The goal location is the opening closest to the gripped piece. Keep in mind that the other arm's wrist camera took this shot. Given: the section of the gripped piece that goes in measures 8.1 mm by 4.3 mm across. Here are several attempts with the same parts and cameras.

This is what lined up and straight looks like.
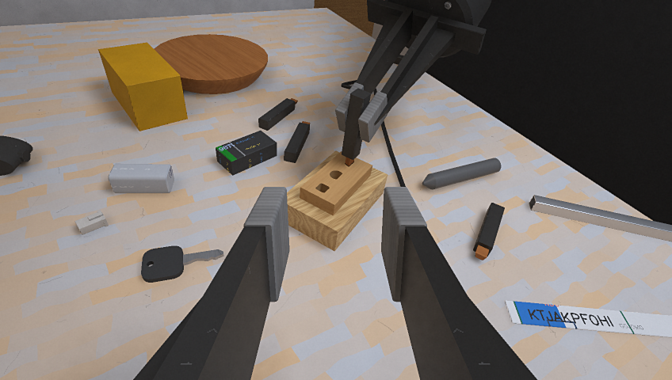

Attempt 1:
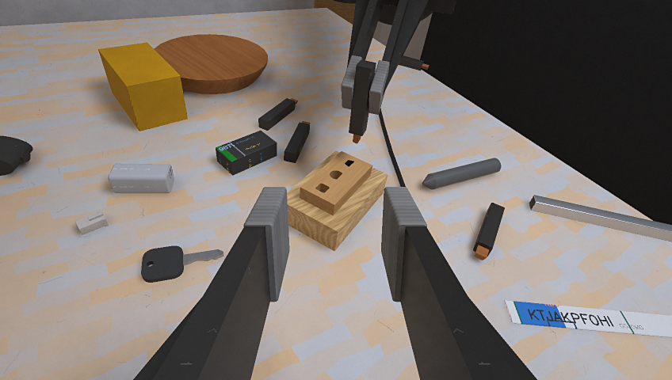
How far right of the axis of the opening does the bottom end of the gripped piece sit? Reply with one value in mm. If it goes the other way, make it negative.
2.5
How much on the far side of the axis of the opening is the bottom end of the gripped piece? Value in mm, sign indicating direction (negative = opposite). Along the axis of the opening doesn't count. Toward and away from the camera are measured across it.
4.2
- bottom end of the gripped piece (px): (356, 140)
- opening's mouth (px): (349, 162)
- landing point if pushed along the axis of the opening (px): (352, 160)
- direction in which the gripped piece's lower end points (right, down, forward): [-0.07, 0.76, 0.65]

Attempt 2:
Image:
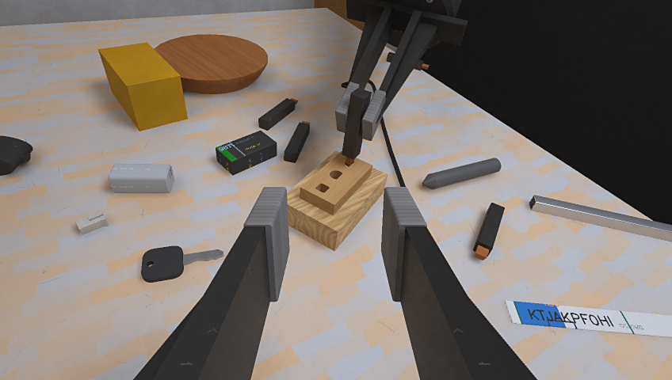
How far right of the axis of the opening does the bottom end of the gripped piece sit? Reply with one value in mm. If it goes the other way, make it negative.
0.2
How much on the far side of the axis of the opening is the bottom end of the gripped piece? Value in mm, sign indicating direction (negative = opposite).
-0.2
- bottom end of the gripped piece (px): (349, 162)
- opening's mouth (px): (349, 162)
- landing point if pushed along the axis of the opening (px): (349, 163)
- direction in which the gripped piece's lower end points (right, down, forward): [-0.11, 0.74, 0.67]

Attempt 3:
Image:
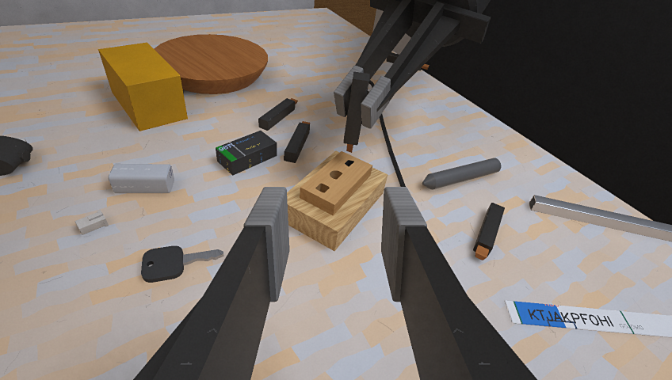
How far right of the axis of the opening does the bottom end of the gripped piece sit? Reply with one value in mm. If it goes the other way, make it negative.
-1.5
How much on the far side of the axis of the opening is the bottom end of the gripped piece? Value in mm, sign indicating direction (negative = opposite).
1.6
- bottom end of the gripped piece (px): (349, 149)
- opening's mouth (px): (349, 162)
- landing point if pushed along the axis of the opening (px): (347, 161)
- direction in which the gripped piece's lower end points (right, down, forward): [-0.11, 0.74, 0.67]

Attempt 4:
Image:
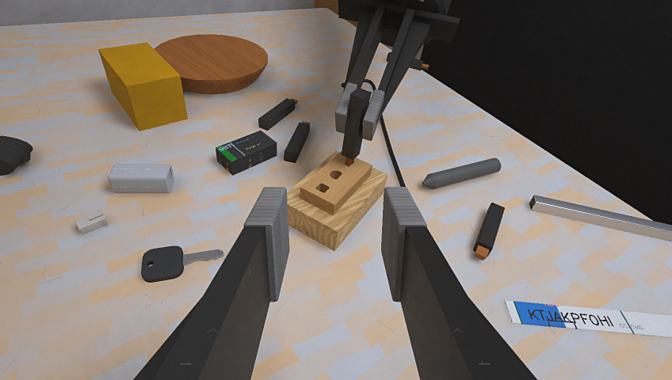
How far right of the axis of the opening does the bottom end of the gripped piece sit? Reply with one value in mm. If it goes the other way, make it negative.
0.0
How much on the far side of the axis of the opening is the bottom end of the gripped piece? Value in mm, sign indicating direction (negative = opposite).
-0.1
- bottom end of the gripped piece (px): (349, 162)
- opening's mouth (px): (349, 162)
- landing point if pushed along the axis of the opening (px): (349, 163)
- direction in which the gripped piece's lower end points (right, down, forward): [-0.11, 0.74, 0.67]
